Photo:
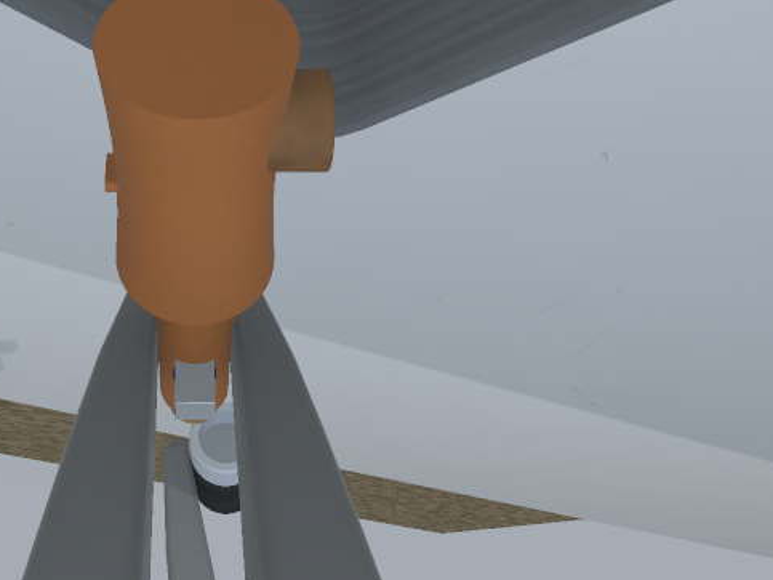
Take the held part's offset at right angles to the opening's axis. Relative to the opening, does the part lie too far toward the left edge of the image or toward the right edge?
It lies too far toward the left edge.
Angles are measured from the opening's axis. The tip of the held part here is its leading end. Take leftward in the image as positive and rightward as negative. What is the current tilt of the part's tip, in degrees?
2°
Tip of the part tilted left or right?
Left
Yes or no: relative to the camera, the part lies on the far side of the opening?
Yes
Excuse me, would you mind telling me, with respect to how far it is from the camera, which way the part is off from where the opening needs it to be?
Too far from the camera
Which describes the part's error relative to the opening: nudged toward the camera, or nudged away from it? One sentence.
It's nudged away from the camera.
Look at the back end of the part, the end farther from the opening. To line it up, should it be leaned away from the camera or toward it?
Toward it
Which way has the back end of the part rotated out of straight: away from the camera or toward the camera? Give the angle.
Away from the camera, 2°
